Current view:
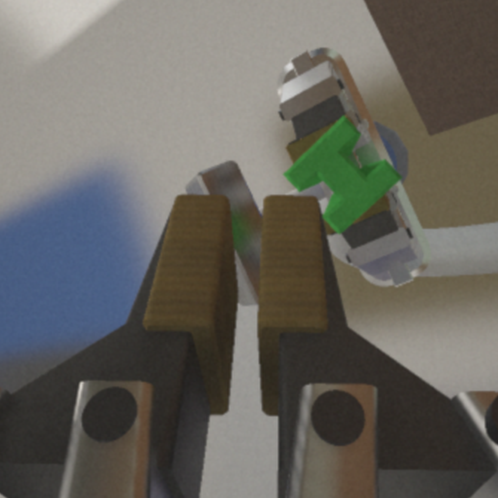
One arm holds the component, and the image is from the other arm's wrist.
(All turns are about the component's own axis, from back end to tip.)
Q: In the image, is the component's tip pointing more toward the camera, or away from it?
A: toward
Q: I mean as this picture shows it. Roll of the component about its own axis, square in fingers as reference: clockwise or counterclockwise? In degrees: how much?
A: counterclockwise, 18°
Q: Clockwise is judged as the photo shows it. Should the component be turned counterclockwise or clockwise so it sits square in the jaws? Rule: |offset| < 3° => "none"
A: clockwise
